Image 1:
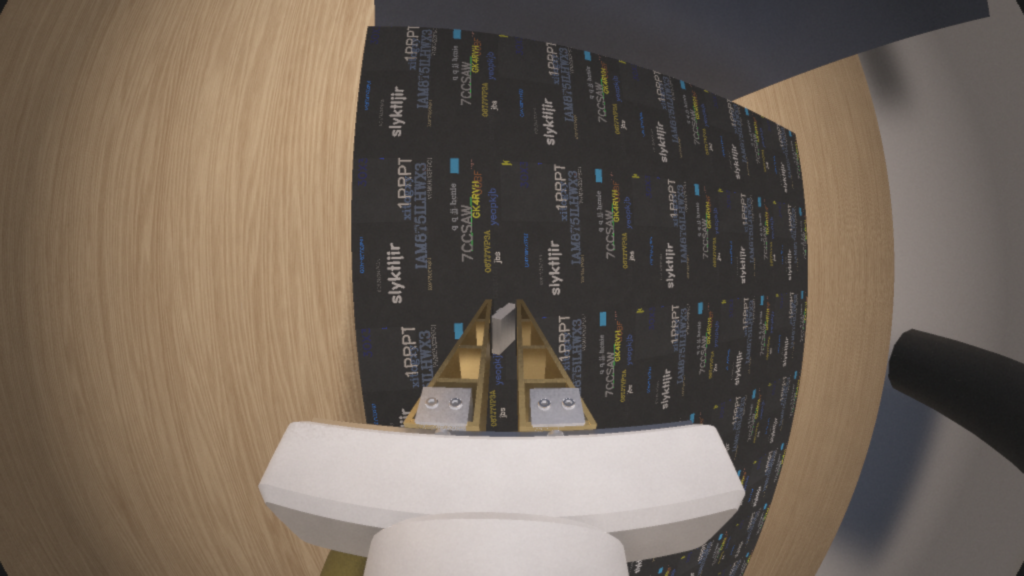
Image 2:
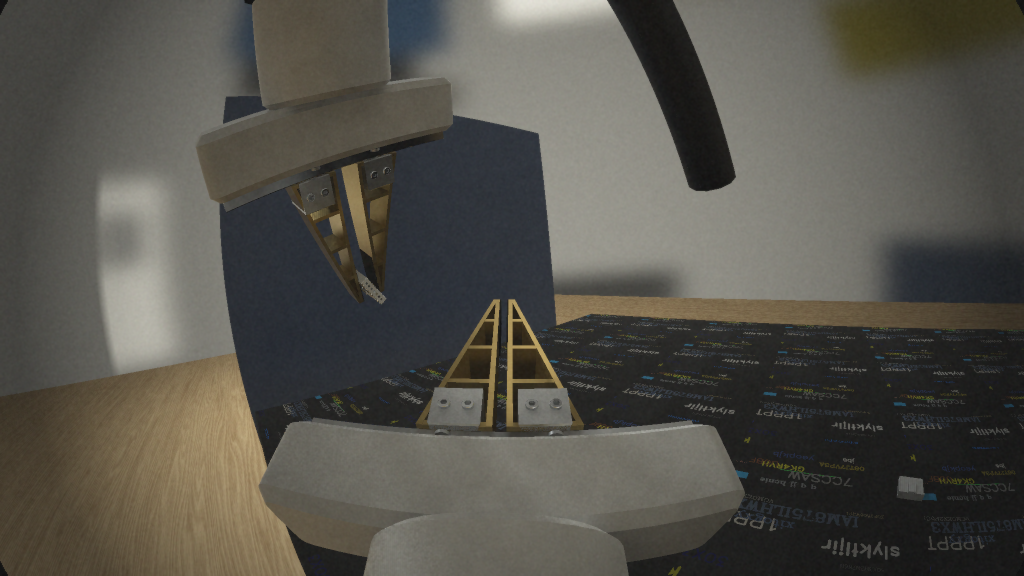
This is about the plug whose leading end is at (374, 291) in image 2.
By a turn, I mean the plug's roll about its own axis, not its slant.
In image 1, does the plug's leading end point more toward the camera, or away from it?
Away
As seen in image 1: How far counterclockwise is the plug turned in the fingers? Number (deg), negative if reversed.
-23
